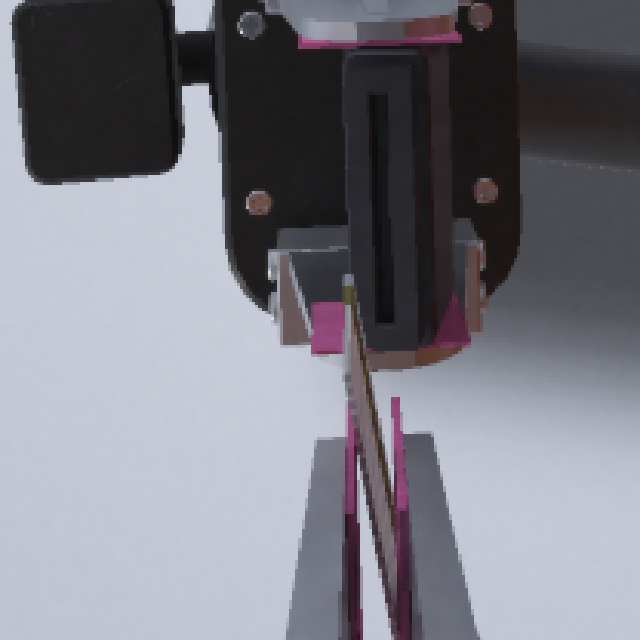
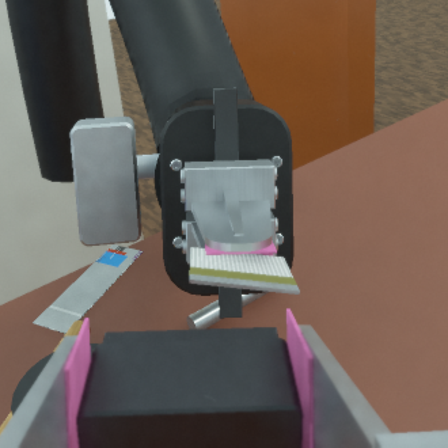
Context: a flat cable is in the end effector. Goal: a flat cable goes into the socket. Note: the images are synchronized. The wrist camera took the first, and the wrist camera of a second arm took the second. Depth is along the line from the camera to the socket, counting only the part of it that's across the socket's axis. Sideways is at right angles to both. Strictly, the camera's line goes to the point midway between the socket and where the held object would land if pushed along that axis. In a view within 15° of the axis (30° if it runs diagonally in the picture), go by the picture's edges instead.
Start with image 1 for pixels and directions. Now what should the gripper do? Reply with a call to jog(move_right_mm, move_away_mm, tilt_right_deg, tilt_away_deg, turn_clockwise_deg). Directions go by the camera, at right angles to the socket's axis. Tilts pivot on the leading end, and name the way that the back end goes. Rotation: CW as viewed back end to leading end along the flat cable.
jog(-10.3, -9.9, -10, 7, 8)

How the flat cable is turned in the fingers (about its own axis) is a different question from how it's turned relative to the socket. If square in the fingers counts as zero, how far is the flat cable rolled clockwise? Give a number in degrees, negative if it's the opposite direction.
-8
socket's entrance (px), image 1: (381, 211)
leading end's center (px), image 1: (371, 403)
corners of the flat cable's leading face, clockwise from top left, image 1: (343, 277), (352, 275), (399, 527), (390, 528)
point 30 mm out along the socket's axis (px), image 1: (328, 287)
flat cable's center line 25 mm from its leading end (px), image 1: (375, 515)
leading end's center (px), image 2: (244, 287)
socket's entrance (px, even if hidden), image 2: (191, 346)
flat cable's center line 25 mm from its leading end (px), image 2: (237, 256)
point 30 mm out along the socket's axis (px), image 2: (192, 271)
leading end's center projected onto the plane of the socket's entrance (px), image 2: (254, 359)
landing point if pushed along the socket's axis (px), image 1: (413, 315)
